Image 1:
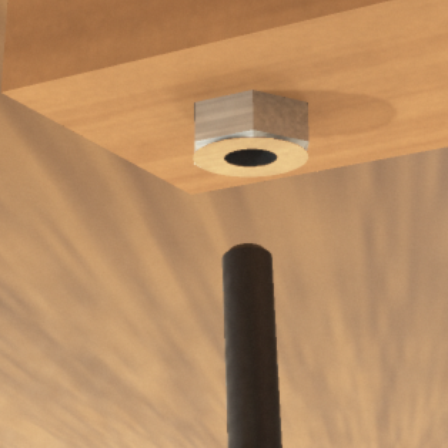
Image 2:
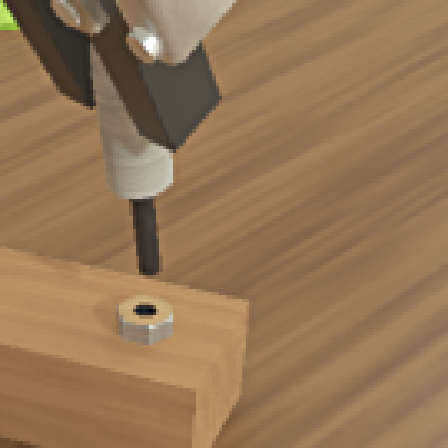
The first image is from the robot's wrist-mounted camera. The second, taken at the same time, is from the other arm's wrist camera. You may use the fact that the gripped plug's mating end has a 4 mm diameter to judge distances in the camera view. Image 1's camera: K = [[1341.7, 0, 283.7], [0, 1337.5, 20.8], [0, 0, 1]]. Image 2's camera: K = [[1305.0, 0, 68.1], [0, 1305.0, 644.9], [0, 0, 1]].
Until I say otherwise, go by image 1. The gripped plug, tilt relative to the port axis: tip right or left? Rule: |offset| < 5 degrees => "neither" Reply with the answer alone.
neither

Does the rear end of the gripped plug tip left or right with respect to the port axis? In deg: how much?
2 degrees right

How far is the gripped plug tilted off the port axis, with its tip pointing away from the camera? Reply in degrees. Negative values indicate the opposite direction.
9

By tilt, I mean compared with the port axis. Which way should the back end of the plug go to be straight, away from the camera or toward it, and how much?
Away from the camera, 9 degrees.
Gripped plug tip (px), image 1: (246, 250)
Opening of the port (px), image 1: (250, 157)
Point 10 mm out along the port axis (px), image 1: (252, 277)
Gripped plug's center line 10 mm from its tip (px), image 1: (251, 372)
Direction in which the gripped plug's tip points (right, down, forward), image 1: [-0.05, -0.82, 0.56]
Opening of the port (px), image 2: (145, 310)
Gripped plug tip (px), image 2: (150, 272)
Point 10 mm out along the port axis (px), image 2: (147, 260)
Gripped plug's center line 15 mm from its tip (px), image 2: (141, 195)
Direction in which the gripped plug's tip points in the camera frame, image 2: [0.14, 0.62, 0.77]
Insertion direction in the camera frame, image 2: [0.01, 0.68, 0.73]
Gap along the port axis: 8 mm
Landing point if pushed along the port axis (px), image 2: (148, 310)
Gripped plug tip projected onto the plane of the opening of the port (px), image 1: (245, 159)

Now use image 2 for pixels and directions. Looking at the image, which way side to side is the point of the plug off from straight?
Right

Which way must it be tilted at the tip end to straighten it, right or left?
left
